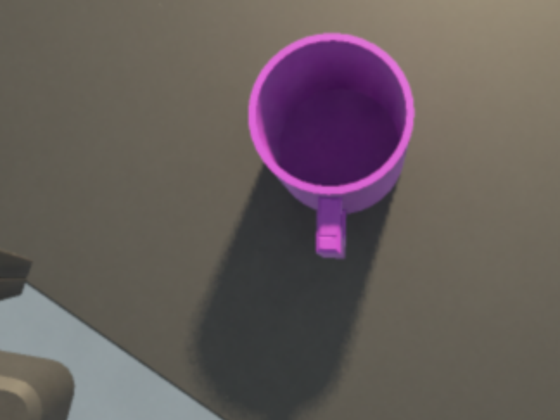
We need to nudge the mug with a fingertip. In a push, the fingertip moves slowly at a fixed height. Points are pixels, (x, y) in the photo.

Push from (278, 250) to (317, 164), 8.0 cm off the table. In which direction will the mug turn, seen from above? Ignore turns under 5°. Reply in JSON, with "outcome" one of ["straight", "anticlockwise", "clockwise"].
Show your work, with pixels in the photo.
In the photo, it goes mostly up.
The center of mass is at (336, 145). Projected to the push's height, it's at (332, 130).
The push's line passes through the center of mass.
Pushing up, through the center of mass, slides it with almost no turn.
Answer: {"outcome": "straight"}
